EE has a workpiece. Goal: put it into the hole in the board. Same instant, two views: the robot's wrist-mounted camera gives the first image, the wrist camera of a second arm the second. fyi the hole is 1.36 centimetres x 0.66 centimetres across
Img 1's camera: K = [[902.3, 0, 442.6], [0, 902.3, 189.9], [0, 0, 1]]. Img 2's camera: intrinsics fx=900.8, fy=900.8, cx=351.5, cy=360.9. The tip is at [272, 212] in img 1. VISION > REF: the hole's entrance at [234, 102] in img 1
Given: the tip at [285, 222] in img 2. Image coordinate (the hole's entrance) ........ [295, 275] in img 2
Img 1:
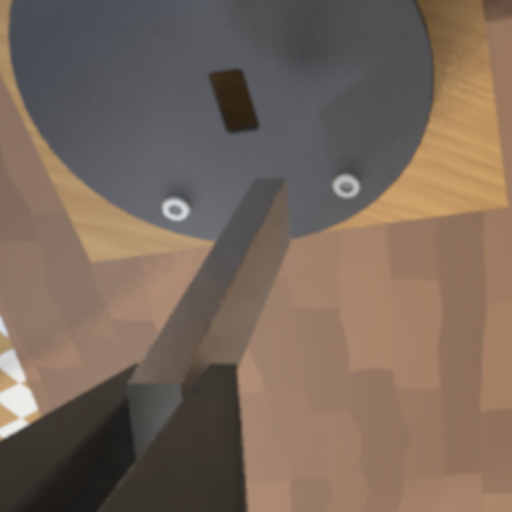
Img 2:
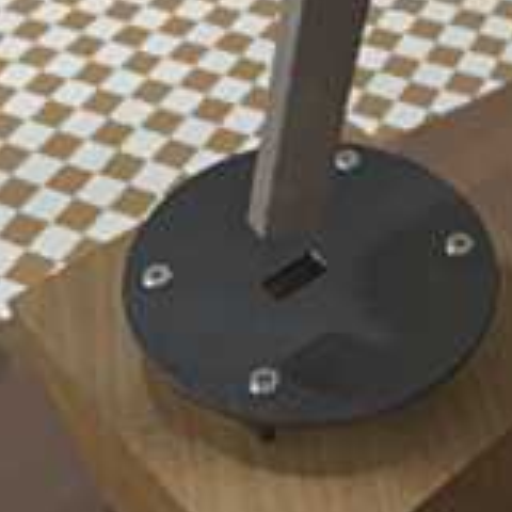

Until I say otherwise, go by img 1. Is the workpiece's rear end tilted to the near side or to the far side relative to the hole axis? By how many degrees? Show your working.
If it were straight, the workpiece would be seen about 37° from end-on
It's seen about 23° from end-on
Its rear end leans 37 - 23 = 14° to the near side, so its tip points to the far side
=> Near side, 14 degrees
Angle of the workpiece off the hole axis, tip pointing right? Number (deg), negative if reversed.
7
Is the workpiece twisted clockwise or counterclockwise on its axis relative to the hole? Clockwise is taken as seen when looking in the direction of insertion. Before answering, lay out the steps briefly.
Across its tip, its midline runs from [256, 212] to [288, 212]
Matched to the hole, that would run from [256, 214] to [287, 210]
So it's rolled about 8° clockwise
=> Clockwise
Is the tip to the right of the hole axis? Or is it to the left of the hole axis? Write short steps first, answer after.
Tip at [272, 212], hole at [234, 102]
Gap along the axis ≈ 27.6 mm
Pushed straight in, it lands at [289, 128]
Its miss has a component of 60.1 px right
Scale that way ≈ 5.26 px/mm
Offset = 60.1 / 5.26 = 11.4 mm
=> Right
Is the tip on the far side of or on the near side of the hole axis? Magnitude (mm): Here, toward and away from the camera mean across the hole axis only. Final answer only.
Far side, 2.6 mm
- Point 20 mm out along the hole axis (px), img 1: [216, 159]
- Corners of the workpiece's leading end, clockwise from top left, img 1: [253, 178], [286, 178], [290, 246], [258, 246]
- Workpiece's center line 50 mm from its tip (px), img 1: [197, 360]
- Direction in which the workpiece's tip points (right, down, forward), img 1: [0.00, -0.33, 0.94]
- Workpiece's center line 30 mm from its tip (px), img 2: [315, 64]
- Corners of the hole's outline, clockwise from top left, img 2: [259, 283], [309, 251], [330, 268], [279, 301]
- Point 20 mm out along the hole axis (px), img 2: [288, 206]
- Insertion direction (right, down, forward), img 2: [0.01, 0.59, 0.81]
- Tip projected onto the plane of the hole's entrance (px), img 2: [294, 319]
